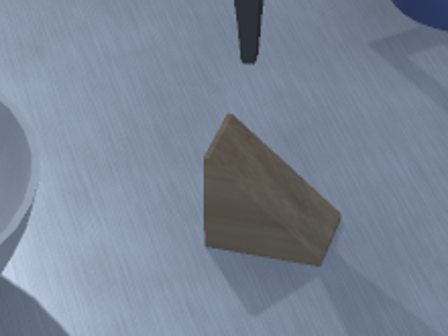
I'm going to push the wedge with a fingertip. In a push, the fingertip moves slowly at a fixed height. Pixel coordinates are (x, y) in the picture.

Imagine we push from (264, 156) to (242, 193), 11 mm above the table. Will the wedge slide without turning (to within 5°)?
No.
